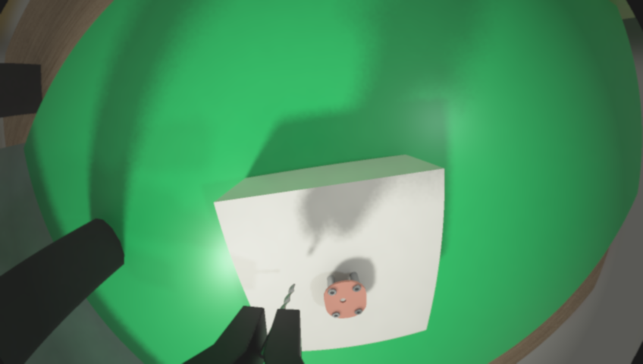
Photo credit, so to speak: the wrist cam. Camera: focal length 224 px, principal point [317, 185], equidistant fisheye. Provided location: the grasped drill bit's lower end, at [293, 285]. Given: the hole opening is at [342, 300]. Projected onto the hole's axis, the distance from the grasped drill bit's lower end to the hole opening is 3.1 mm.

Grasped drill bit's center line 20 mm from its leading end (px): [282, 310]
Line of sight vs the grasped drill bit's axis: 43 degrees
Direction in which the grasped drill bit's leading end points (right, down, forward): [0.18, -0.25, 0.95]
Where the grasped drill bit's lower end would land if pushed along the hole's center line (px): [294, 281]

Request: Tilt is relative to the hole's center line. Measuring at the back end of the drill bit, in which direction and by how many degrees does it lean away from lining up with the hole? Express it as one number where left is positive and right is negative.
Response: +10°

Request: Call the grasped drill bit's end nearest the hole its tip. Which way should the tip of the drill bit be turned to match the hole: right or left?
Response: Left

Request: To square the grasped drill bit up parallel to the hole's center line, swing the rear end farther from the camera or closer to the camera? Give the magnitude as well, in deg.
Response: 1 degree farther

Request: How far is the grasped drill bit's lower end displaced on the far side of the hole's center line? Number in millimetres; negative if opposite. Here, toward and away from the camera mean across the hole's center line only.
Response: -15.5

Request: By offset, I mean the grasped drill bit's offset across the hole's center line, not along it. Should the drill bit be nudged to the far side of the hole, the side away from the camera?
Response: Yes
